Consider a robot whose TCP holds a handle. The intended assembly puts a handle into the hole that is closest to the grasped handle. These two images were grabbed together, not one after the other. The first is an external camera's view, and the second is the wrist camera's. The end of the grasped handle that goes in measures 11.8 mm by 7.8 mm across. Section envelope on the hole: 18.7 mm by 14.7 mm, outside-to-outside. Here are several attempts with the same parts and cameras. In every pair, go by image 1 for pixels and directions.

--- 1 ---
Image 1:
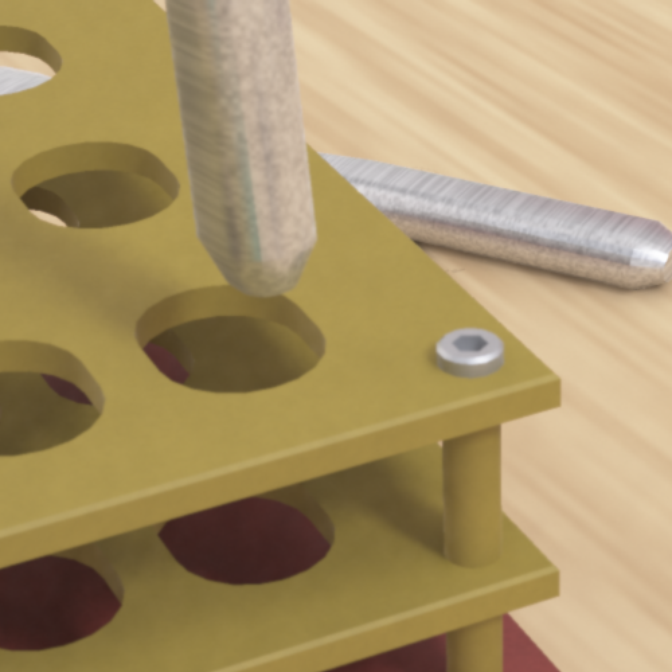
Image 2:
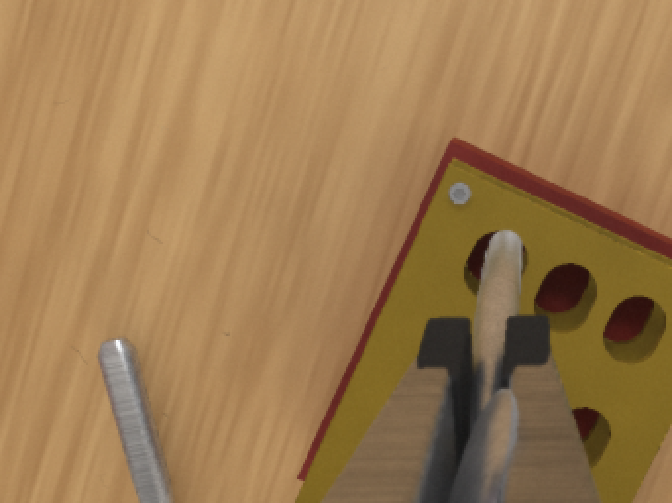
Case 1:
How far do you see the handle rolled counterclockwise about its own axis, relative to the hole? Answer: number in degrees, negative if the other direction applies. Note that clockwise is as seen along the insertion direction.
6

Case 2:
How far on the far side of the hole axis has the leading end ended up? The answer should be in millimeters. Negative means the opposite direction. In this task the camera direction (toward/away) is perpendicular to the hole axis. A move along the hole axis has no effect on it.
-6

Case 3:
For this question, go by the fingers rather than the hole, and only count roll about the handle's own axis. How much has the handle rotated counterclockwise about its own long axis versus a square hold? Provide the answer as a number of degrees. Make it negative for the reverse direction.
-21

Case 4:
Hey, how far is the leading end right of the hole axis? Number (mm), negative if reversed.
3
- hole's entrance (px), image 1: (229, 337)

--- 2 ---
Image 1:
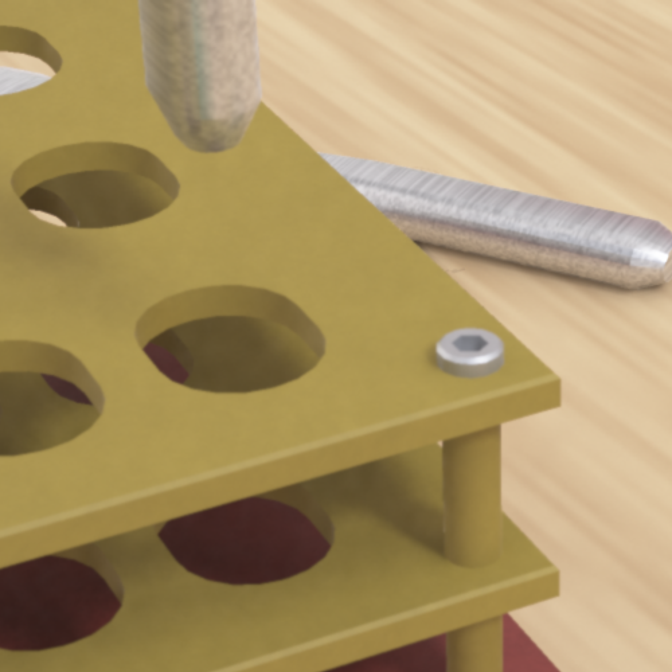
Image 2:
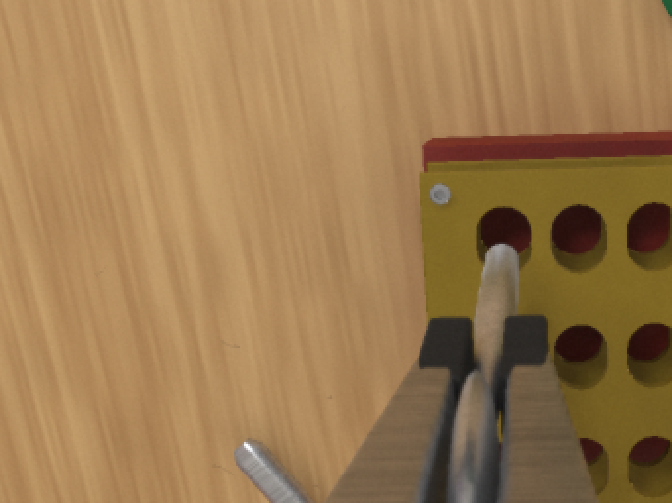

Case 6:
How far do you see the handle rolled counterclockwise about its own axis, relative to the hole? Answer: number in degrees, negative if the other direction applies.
0

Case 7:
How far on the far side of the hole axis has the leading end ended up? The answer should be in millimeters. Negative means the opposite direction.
1

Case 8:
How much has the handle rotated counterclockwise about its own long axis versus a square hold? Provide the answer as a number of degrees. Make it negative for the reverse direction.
0

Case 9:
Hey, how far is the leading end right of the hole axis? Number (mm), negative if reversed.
-1
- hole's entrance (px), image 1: (229, 337)

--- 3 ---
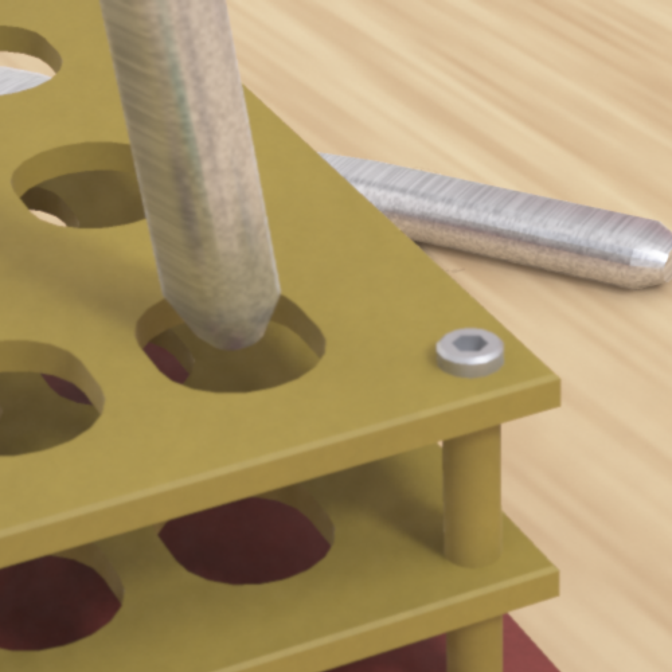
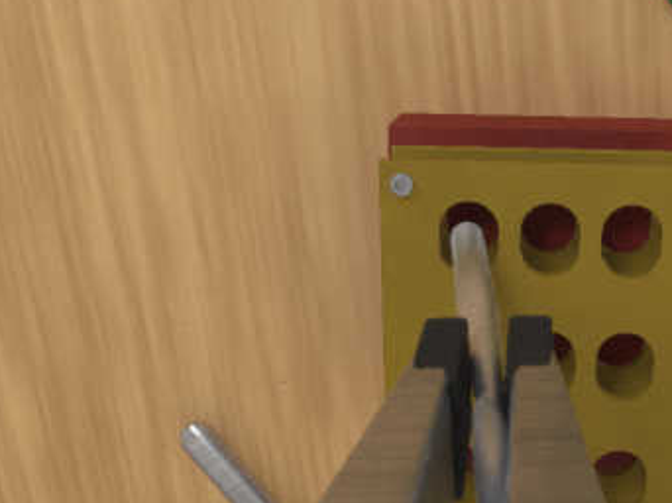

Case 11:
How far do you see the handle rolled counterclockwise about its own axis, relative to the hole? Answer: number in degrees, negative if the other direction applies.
12

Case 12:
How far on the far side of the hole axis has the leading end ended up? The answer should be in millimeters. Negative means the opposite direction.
0

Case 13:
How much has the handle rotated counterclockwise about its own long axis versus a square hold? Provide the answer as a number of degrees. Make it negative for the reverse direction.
9

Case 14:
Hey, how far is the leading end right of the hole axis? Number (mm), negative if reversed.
0
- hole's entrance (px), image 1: (229, 337)
